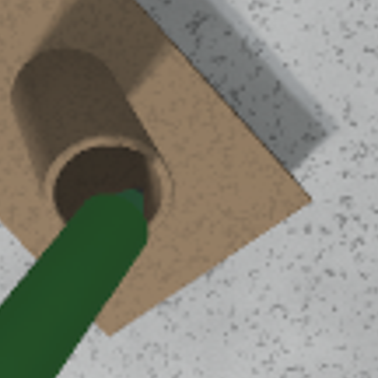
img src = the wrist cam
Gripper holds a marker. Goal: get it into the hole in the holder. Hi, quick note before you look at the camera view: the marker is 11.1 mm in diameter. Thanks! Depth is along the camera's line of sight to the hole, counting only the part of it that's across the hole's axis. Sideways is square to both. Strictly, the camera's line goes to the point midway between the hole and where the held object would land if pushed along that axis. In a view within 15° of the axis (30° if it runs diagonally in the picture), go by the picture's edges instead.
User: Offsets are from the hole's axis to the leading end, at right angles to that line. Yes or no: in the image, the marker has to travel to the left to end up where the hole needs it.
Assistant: Yes
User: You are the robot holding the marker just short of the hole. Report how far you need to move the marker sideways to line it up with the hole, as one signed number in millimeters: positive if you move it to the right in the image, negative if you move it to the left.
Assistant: -4.9 mm
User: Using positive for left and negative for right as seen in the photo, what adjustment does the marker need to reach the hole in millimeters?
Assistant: +4.9 mm
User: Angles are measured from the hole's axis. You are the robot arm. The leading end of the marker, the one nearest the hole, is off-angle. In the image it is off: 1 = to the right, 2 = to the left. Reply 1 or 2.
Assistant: 1
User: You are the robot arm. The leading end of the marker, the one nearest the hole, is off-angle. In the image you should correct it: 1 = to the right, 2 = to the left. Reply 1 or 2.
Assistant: 2
